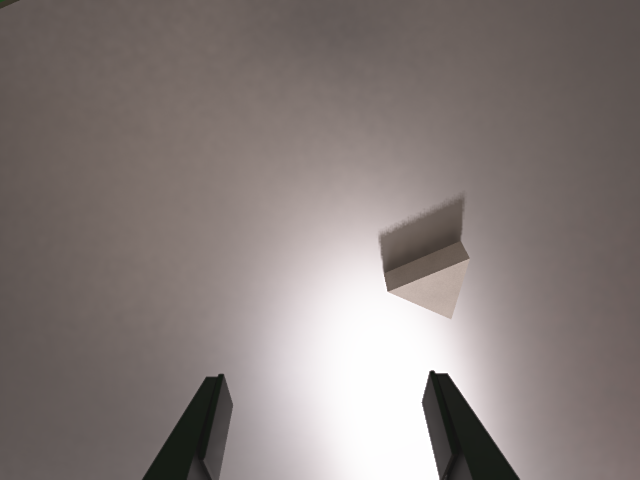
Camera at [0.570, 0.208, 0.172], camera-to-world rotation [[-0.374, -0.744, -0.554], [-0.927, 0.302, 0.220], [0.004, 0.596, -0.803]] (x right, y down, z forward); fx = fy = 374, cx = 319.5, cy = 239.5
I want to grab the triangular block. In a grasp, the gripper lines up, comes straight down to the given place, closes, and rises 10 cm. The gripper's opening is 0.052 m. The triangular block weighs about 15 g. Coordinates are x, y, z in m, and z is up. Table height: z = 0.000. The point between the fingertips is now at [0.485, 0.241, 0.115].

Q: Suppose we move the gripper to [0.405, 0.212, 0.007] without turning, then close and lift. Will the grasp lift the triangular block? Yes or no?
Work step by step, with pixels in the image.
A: Open fingertips: [373, 282] and [459, 281]
Their height above the table: 0.007 m
Way in: clear.
The fingers overlap it by 0.009 m from their tips.
Width at the pads: 0.041 m
Once gripped, the pads press on it head-on.
Weight: about 15 g
Center of mass: [432, 281], 0.007 m horizontally from the middle of where it's gripped
The pads can hold that.
Answer: Yes

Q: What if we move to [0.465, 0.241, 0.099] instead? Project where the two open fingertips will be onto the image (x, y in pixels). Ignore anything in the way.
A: [269, 375] and [426, 373]

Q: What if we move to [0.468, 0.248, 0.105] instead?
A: [240, 393] and [404, 390]

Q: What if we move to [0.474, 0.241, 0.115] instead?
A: [248, 408] and [432, 405]

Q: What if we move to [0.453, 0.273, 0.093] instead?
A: [209, 398] and [346, 396]

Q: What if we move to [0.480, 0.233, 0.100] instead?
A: [268, 345] and [440, 342]

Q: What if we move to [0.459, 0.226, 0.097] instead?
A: [315, 371] and [471, 369]

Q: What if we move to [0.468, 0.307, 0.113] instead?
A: [81, 452] and [236, 450]

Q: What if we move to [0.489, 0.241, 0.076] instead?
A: [244, 278] and [395, 275]
